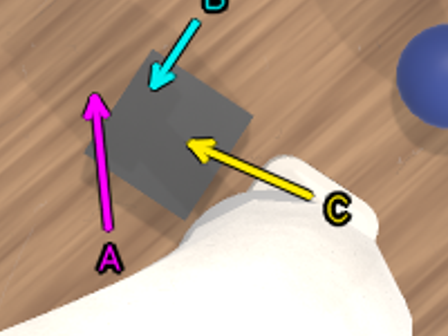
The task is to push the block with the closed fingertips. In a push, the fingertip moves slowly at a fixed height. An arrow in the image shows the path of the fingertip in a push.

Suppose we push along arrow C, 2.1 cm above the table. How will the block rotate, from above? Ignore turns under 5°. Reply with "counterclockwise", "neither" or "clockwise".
neither

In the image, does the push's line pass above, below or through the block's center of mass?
Through it

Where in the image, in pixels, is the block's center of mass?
[169, 133]

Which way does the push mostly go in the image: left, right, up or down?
left

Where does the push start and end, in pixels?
From [309, 195] to [191, 143]
